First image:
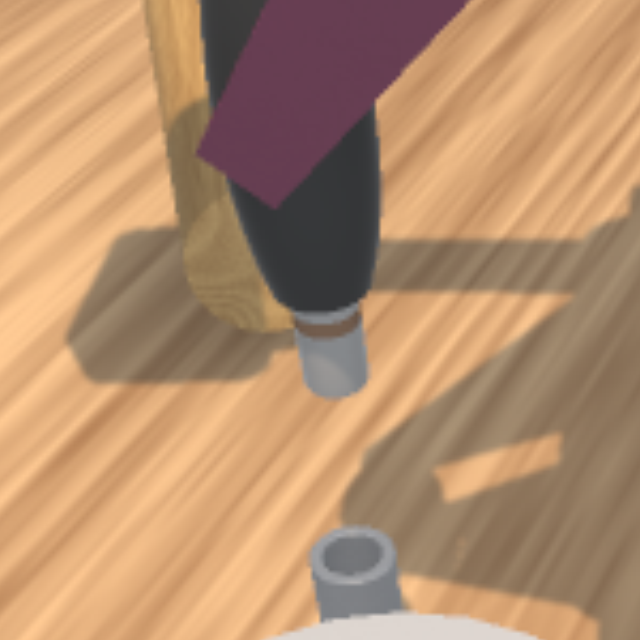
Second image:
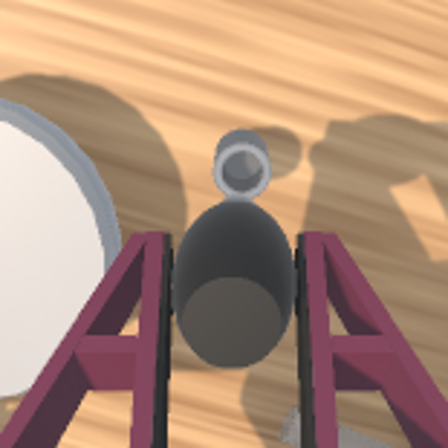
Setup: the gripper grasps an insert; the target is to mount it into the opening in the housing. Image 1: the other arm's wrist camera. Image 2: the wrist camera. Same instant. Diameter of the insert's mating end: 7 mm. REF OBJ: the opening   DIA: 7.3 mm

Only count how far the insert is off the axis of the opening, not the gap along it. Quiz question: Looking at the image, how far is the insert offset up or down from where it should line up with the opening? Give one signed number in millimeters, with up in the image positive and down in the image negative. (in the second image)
-1.6 mm
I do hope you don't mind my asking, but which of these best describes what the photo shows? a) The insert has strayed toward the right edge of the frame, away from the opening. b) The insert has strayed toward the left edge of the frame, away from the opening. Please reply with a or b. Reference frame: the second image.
b
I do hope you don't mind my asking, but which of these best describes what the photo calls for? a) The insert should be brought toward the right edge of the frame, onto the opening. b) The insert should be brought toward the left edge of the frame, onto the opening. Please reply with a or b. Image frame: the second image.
a
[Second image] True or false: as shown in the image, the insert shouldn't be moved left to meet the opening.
True
